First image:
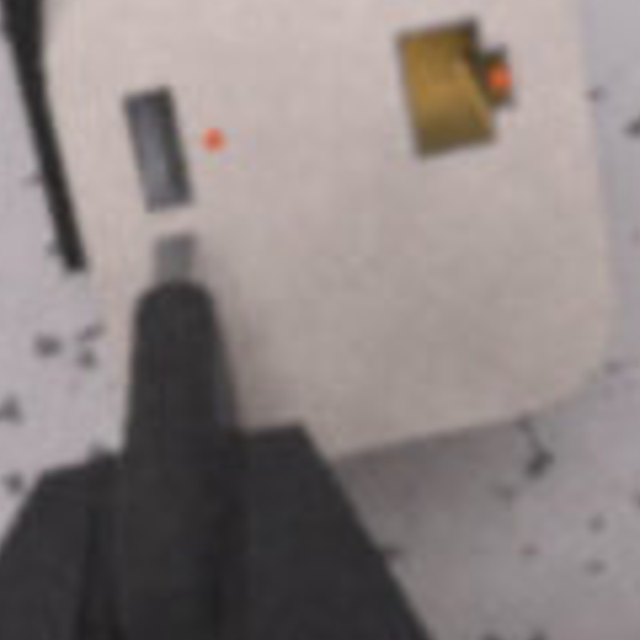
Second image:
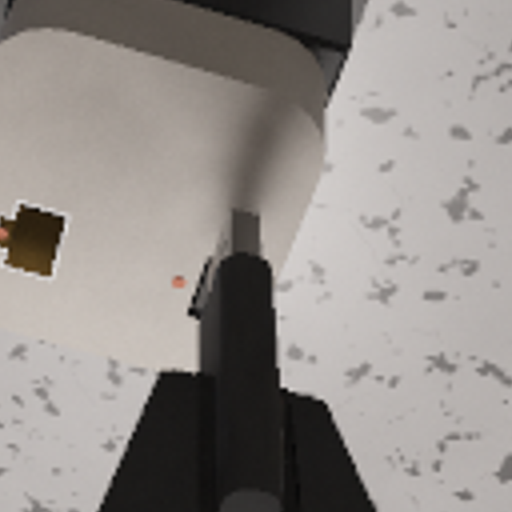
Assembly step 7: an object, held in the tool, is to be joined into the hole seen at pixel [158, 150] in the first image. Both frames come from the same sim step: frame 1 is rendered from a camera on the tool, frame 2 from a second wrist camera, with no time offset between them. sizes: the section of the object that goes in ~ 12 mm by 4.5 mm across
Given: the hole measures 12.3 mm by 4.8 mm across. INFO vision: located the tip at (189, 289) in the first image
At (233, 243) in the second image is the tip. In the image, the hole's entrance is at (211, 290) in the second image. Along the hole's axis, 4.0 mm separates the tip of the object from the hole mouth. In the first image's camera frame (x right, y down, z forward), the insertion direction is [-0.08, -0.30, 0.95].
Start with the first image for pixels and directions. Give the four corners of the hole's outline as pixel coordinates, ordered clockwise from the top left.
(120, 95), (170, 85), (196, 203), (147, 214)

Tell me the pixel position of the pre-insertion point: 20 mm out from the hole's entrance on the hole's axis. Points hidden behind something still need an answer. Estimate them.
(171, 244)

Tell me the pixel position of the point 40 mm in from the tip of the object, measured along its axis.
(182, 558)

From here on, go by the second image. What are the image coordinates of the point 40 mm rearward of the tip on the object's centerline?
(238, 449)

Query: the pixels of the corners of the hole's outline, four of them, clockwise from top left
(207, 256), (238, 264), (215, 324), (186, 315)

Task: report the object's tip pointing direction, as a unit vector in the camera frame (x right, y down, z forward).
[0.00, -0.58, 0.81]

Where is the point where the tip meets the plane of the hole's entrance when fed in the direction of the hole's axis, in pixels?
(235, 226)

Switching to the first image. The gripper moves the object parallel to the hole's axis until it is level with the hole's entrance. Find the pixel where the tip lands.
(186, 269)

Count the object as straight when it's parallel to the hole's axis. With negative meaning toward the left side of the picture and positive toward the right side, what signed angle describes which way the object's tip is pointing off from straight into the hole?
+5°

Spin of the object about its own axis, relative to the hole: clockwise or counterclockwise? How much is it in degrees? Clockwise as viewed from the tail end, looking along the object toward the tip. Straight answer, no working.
counterclockwise, 1 degree

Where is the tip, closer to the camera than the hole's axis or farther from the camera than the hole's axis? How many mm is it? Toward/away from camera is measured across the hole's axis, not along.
farther, 13 mm

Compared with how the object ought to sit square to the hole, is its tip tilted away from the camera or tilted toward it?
Toward it

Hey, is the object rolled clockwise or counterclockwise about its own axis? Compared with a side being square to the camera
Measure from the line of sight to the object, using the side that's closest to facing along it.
counterclockwise
